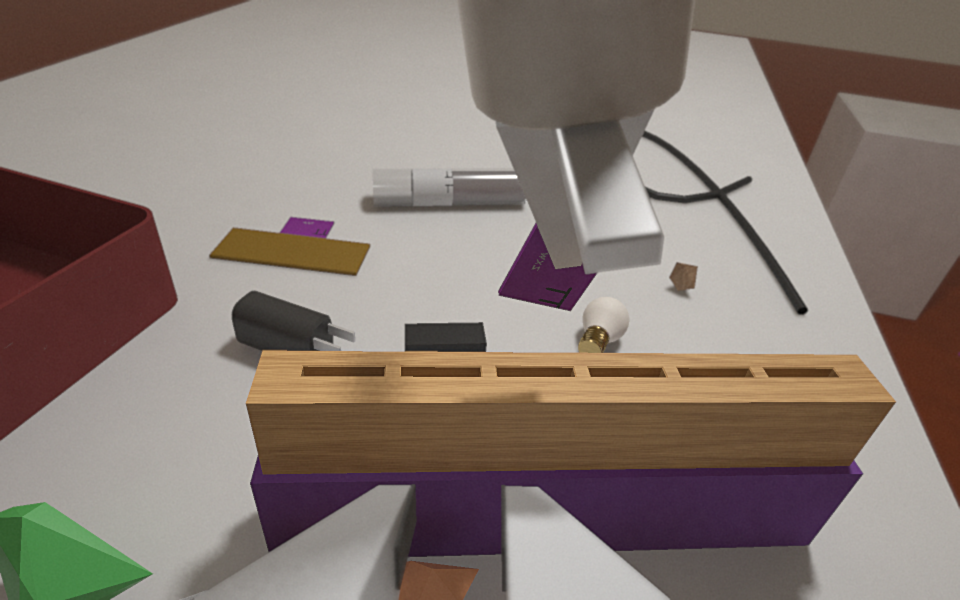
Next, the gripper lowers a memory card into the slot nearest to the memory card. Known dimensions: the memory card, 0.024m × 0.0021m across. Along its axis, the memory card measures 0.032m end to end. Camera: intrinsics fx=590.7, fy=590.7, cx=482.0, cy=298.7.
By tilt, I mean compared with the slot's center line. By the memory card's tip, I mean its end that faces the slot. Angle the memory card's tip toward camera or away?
toward

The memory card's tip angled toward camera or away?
away

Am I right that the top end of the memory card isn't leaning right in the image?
No

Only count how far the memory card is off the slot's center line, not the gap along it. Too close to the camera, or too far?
Too close.

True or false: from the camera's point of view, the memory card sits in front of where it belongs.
True

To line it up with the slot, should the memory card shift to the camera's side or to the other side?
the other side

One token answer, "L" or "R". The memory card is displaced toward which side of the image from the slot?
L

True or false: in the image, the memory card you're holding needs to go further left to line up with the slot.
False

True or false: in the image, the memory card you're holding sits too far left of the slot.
True
